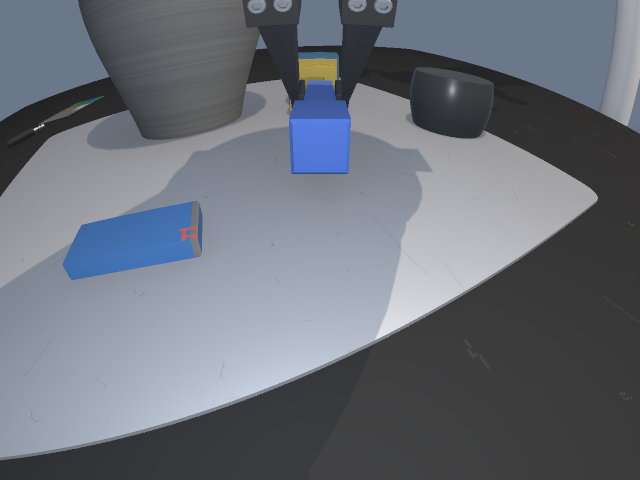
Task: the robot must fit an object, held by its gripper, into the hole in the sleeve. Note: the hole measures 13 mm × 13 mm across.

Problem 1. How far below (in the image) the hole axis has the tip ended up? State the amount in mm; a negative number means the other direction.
-1

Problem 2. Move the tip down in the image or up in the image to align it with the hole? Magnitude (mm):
down, 1 mm

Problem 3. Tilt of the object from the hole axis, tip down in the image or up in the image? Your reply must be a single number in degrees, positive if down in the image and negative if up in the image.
0.2

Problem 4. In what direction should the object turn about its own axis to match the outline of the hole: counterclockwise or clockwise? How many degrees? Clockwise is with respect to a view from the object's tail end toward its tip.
0.0 degrees
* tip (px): [320, 91]
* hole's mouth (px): [312, 89]
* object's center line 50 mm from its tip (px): [319, 116]
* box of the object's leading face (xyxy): [308, 80, 332, 102]
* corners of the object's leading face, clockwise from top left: [308, 80], [332, 80], [331, 102], [308, 102]
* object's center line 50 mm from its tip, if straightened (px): [320, 117]
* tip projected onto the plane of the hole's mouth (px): [319, 87]
